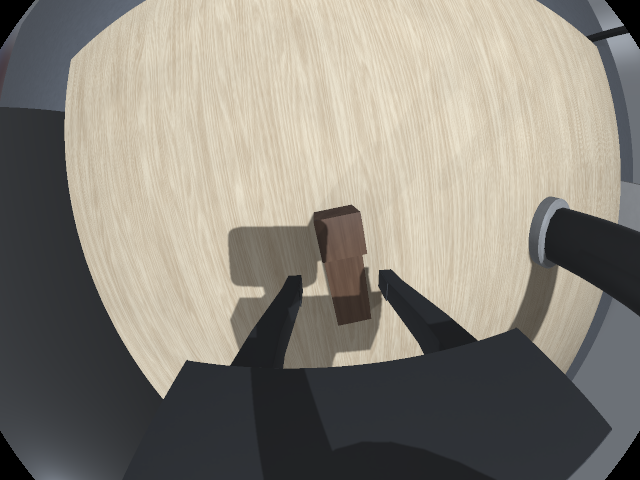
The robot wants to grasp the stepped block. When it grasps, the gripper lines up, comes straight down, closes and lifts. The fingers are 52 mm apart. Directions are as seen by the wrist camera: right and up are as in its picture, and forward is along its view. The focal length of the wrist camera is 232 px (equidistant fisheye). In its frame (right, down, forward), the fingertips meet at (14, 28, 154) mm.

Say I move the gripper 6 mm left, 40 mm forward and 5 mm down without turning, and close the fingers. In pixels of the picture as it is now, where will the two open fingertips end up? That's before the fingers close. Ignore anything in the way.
(299, 279) and (360, 276)

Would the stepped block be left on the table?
Yes.
